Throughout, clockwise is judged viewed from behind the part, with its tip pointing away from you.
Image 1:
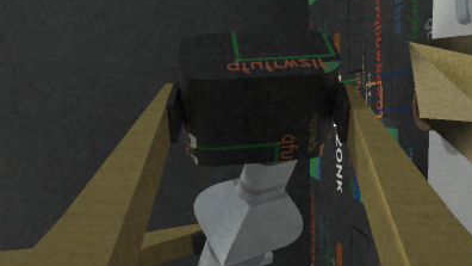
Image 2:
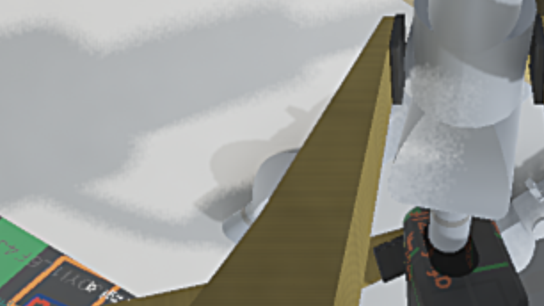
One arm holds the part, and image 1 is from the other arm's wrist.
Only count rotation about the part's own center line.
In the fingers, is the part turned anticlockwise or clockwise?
Clockwise

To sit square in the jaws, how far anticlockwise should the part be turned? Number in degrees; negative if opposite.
9
